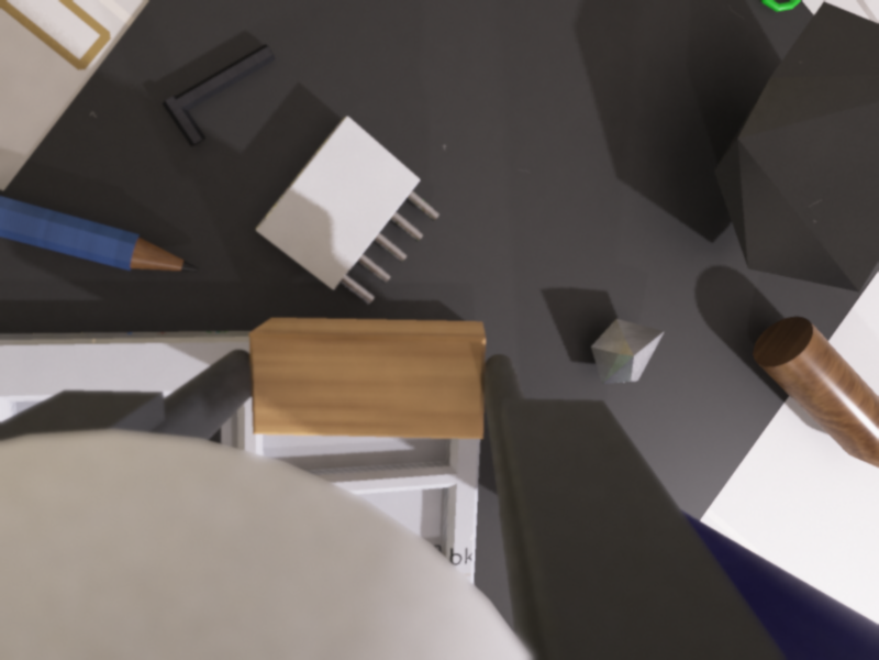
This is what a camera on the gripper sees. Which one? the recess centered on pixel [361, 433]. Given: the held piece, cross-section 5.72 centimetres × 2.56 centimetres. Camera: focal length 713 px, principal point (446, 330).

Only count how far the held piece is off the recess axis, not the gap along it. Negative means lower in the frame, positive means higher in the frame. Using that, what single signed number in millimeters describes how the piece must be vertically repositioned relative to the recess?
-24.5 mm

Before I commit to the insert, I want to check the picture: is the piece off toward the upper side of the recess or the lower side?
It's off toward the upper side in the picture.

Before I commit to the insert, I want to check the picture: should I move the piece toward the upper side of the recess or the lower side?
Move it toward the lower side in the picture.

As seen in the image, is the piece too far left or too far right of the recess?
Too far right

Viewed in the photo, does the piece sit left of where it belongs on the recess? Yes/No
No

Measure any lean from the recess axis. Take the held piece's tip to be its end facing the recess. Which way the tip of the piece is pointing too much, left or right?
It points too much to the right.

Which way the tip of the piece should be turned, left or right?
It should be turned to the left.

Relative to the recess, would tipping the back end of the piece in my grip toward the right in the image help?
Yes
